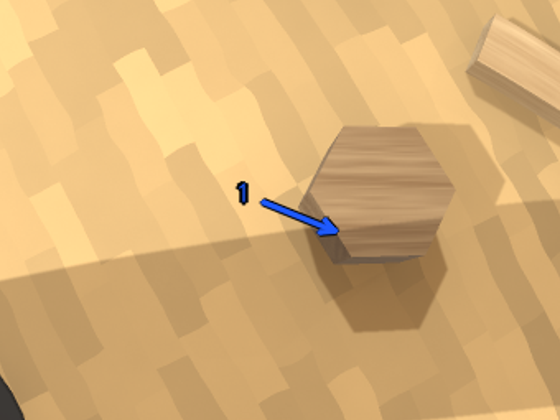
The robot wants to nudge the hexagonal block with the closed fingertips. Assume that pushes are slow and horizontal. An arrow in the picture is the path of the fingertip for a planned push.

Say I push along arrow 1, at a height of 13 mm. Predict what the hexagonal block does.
It slides, and turns counterclockwise by about 20° (seen from above).

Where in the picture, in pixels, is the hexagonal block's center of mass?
(373, 198)

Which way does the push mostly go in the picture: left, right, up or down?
right

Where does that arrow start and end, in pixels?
From (263, 202) to (334, 231)
